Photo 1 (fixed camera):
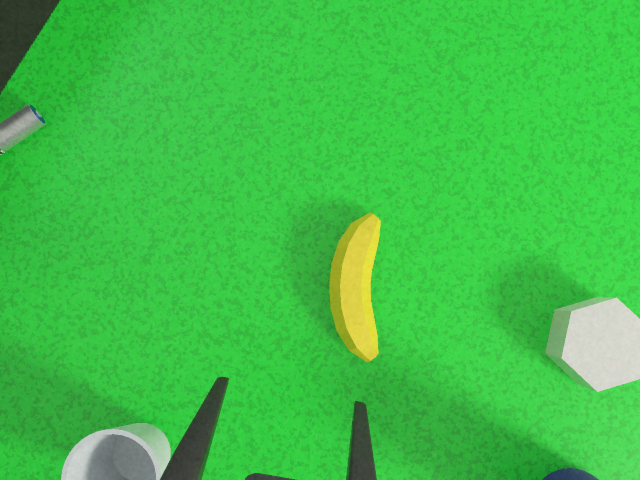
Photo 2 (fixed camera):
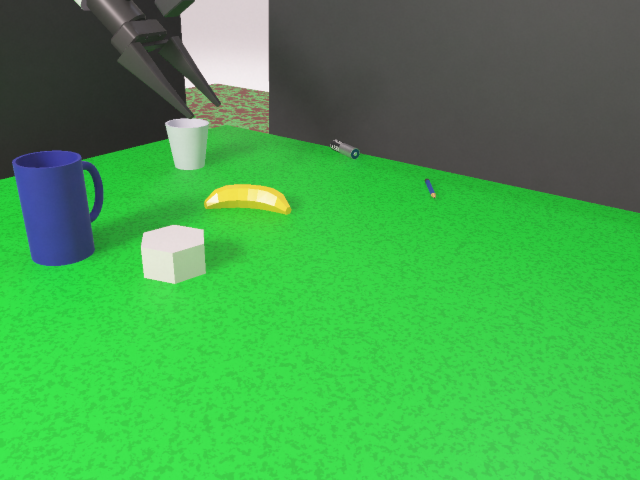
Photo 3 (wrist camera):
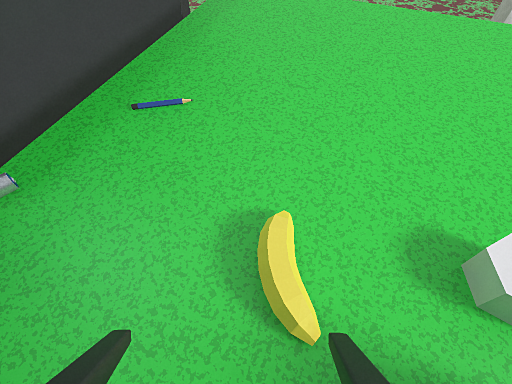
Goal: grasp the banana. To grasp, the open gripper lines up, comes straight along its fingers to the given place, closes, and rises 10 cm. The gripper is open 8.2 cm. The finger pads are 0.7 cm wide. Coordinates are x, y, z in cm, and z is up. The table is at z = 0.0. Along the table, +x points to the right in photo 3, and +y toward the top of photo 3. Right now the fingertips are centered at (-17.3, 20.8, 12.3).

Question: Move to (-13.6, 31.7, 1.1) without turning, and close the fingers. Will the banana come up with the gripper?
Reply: Yes

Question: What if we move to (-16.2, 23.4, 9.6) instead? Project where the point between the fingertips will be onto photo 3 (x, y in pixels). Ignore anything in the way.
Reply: (256, 293)

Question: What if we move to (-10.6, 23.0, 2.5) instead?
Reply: (331, 329)

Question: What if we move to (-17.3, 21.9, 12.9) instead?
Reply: (230, 304)

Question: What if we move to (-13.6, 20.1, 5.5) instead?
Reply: (298, 372)

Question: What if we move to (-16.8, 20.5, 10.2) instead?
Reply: (242, 351)

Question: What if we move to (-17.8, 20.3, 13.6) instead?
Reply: (213, 345)

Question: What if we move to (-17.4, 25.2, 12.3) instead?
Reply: (233, 240)

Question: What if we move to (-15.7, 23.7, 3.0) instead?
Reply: (262, 318)
